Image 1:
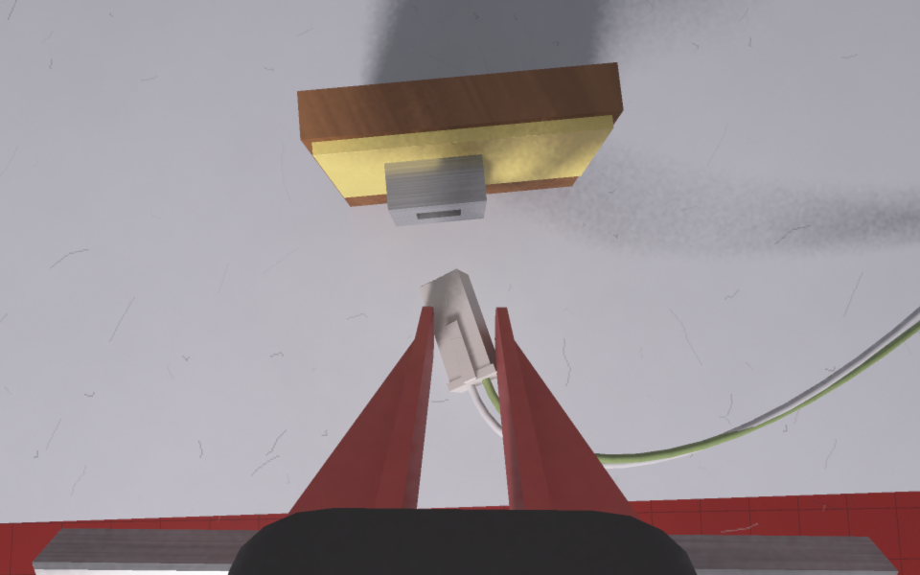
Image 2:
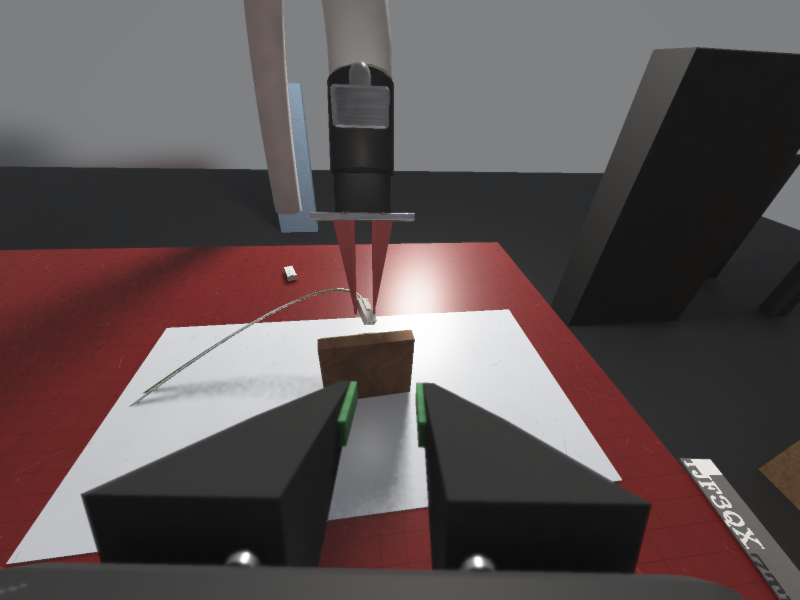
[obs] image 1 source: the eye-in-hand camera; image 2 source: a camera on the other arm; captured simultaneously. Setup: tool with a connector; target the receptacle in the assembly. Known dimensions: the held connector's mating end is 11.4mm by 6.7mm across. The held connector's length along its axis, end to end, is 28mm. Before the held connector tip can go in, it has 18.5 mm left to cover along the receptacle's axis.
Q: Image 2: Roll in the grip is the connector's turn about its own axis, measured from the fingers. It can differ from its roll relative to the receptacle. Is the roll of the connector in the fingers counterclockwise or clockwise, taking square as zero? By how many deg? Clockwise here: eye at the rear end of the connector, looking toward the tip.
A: Counterclockwise, 26°
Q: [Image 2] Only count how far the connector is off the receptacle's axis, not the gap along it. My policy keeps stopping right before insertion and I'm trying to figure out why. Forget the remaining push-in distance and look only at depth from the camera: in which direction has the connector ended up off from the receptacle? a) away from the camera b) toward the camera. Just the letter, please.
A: b
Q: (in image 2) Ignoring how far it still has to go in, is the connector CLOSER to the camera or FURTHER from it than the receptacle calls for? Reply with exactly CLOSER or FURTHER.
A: CLOSER
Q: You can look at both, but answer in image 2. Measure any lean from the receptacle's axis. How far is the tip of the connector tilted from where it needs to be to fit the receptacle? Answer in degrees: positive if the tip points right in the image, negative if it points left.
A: +11°
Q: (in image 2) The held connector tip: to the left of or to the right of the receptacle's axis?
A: Right
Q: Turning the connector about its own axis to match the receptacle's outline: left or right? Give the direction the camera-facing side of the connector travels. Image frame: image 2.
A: Left
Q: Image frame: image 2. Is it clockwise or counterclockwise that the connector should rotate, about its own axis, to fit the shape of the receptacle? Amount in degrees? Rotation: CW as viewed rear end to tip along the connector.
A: Clockwise, 23°
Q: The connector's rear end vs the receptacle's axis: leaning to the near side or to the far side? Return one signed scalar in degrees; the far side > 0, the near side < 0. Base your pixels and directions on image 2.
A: -16
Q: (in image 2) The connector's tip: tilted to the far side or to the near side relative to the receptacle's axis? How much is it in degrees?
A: Far side, 16°
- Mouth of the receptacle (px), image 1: (438, 214)
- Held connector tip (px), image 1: (443, 280)
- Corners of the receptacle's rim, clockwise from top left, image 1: (416, 213), (460, 209), (460, 215), (417, 219)
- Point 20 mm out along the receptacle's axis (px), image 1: (445, 288)
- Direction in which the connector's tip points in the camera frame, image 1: [-0.31, -0.89, 0.34]
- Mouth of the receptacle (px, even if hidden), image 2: (373, 340)
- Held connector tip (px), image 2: (370, 322)
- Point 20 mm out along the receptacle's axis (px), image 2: (370, 326)
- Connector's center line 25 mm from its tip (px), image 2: (362, 303)
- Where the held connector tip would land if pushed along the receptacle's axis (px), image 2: (373, 336)
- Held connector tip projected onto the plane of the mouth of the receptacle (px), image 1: (437, 210)
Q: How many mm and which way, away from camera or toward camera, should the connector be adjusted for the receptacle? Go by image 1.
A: 5.2 mm away from the camera.
